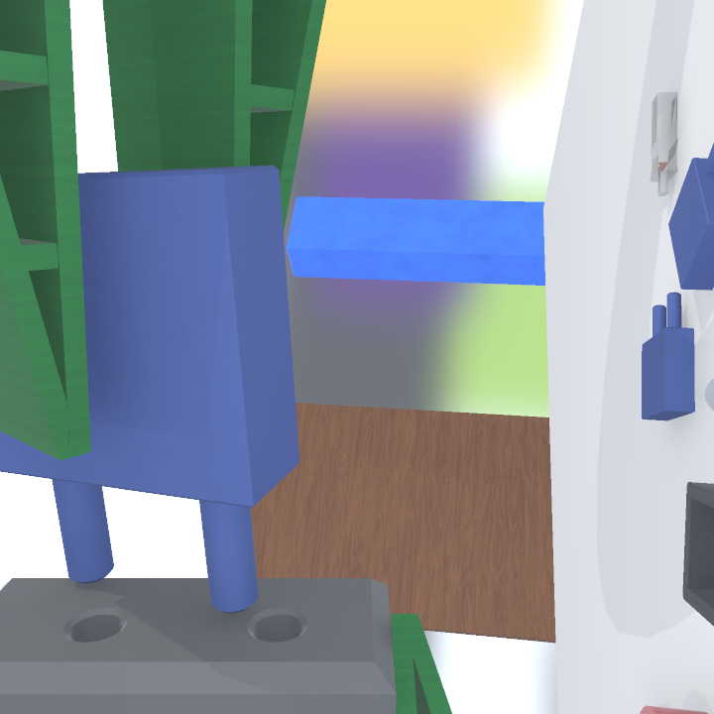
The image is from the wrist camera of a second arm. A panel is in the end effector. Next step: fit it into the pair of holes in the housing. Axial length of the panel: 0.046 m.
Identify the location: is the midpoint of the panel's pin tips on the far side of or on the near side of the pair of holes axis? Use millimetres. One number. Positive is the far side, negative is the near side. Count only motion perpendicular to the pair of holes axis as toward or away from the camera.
6.8
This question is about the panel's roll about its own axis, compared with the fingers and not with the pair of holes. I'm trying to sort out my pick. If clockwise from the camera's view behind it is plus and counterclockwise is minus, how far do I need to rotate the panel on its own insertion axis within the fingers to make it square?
19.4°
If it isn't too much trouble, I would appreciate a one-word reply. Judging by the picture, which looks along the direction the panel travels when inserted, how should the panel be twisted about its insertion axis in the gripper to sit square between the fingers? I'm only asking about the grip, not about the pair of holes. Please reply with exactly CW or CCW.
CW
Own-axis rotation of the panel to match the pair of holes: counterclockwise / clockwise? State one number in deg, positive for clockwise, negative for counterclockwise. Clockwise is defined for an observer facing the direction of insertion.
-20.6
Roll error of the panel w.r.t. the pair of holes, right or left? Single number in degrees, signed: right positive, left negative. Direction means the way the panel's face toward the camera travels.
-20.6
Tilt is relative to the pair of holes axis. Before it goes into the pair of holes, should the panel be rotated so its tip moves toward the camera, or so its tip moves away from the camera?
It should be rotated so its tip moves toward the camera.
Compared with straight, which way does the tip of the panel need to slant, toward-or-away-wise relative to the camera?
Toward the camera
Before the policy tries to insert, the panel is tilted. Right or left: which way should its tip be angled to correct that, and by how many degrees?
Left, 3.3 degrees
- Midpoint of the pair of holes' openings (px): [187, 624]
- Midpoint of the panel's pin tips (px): [160, 587]
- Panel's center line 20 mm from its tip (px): [138, 423]
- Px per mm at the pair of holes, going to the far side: 5.2
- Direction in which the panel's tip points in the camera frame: [0.04, 0.96, 0.27]
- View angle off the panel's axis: 58.7°
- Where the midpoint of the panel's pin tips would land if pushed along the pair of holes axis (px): [161, 594]
